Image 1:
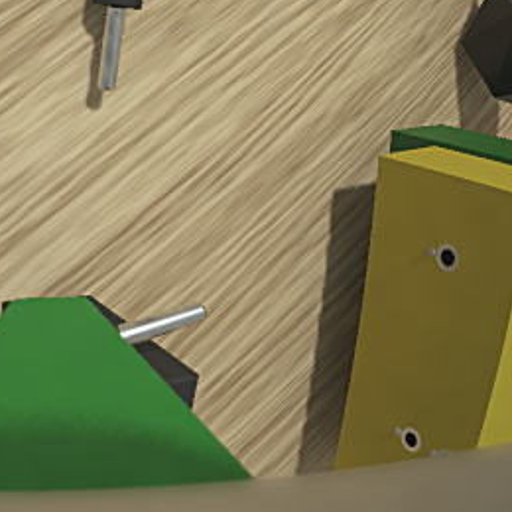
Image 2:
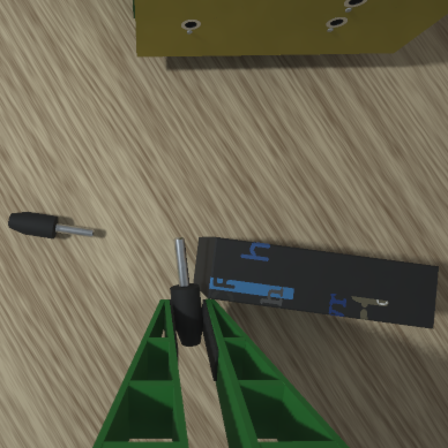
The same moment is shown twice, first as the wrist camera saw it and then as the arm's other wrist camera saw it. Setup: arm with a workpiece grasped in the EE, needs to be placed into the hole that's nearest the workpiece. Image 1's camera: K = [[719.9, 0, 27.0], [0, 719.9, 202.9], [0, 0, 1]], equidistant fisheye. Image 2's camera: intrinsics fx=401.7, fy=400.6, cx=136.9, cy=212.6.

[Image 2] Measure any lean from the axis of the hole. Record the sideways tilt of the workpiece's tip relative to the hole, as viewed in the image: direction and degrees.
Left, 6°

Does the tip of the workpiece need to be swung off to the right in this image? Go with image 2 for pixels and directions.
Yes.

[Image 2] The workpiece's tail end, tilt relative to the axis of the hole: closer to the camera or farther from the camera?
farther

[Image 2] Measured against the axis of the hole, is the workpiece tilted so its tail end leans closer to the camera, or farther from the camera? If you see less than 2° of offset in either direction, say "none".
farther

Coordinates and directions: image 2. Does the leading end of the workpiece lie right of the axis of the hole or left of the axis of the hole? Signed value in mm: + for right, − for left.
-5.6
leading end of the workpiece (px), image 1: [201, 310]
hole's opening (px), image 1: [447, 257]
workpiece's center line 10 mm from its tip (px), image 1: [152, 326]
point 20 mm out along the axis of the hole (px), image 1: [400, 274]
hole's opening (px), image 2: [190, 24]
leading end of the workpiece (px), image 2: [178, 237]
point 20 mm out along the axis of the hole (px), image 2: [191, 77]
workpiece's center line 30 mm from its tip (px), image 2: [188, 319]
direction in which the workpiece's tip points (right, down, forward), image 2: [-0.12, -0.99, -0.02]
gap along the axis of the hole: 79.1 mm
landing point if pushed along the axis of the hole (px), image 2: [175, 24]
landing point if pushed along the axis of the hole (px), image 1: [451, 236]
